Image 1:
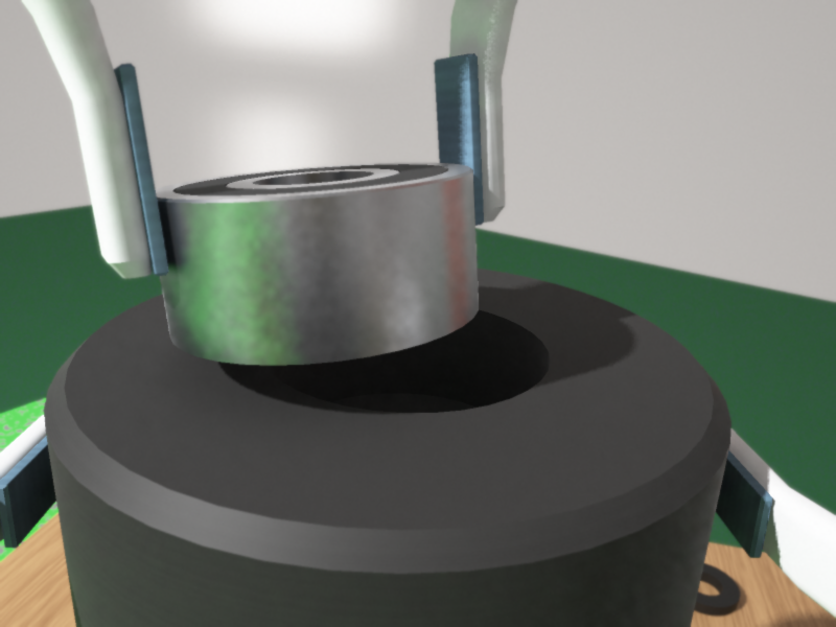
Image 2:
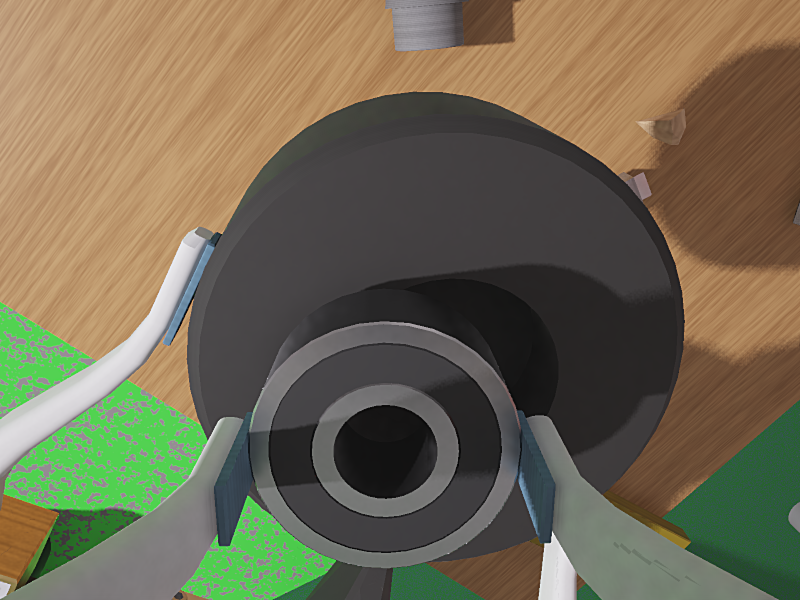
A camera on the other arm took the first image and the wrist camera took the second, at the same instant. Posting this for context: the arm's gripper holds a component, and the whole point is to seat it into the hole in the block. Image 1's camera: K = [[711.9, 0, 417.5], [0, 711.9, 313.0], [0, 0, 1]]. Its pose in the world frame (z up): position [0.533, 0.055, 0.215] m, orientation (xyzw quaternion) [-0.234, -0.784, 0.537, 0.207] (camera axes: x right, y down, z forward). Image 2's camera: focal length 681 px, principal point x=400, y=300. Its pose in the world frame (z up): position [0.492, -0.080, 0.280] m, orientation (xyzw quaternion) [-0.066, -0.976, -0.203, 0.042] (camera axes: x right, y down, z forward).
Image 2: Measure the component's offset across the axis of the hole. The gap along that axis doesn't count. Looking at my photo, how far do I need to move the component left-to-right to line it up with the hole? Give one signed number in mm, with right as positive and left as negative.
+11 mm

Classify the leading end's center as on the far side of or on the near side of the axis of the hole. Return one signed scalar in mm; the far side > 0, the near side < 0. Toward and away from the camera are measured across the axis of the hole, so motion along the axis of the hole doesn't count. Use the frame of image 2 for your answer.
-3

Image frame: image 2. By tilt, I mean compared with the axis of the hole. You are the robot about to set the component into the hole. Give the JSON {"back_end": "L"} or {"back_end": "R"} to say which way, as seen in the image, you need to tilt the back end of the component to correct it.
{"back_end": "R"}

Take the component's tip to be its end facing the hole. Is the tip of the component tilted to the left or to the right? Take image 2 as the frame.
The tip is tilted to the right.

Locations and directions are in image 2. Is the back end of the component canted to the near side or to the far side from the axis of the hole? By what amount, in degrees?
Near side, 6.9°
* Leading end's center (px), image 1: x=327, y=312
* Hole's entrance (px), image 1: x=406, y=345
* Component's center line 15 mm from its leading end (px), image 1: x=315, y=193
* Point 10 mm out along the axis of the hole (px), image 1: x=409, y=276
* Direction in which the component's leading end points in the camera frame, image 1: [0.06, 0.96, 0.28]
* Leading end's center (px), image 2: x=385, y=401
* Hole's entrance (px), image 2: x=448, y=383
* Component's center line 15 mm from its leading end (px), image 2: x=385, y=446
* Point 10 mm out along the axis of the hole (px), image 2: x=457, y=414
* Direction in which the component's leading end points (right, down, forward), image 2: [-0.02, -0.28, 0.96]
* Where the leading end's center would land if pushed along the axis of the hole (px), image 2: x=383, y=383
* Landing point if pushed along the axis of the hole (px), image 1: x=327, y=357

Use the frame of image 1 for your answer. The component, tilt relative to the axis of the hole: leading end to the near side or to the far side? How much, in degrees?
Near side, 4.2°

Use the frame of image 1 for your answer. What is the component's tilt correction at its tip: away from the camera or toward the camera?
The tip needs 4.2° away from the camera.
